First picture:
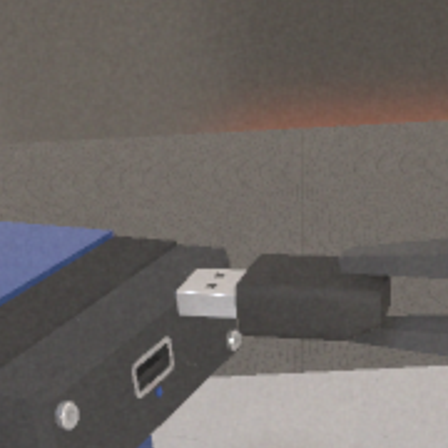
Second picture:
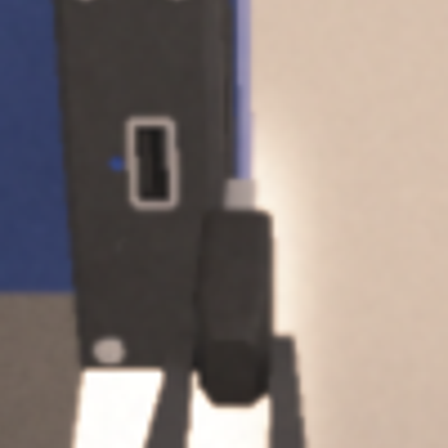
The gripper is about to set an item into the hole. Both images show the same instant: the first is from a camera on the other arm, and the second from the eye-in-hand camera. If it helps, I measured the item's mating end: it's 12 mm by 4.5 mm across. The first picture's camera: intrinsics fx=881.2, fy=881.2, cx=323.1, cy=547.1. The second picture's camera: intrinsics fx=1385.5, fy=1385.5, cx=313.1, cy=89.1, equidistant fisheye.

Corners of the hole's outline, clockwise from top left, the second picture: [133, 124], [167, 124], [170, 201], [137, 201]
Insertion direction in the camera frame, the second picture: [0.00, -0.34, 0.94]
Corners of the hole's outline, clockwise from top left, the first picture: [134, 369], [167, 341], [171, 365], [139, 393]
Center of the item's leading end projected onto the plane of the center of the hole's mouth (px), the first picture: [154, 287]

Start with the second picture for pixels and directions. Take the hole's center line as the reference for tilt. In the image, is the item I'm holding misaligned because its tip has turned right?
No

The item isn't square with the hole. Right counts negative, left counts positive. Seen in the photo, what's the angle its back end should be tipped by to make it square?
2°
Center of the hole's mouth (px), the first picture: [153, 367]
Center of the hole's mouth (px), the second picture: [152, 163]
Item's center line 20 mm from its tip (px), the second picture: [237, 294]

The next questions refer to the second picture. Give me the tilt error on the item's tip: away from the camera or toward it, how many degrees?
Toward the camera, 8°

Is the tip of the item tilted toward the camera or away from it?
toward
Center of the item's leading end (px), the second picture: [243, 213]
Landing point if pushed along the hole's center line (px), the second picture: [245, 193]

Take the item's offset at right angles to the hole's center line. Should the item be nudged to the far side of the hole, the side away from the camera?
No

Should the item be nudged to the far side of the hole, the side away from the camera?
No
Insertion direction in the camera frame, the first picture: [-0.93, -0.18, 0.31]
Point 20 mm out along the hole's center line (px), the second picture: [137, 220]
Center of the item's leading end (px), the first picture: [187, 291]
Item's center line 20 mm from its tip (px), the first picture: [292, 295]

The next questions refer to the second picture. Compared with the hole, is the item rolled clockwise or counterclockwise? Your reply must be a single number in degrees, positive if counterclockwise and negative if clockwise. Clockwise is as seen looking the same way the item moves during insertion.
0

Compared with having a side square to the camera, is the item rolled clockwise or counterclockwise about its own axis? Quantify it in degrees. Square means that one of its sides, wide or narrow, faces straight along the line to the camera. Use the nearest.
5 degrees counterclockwise
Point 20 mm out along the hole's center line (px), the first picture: [247, 379]

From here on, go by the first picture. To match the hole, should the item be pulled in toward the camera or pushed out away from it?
Pushed out
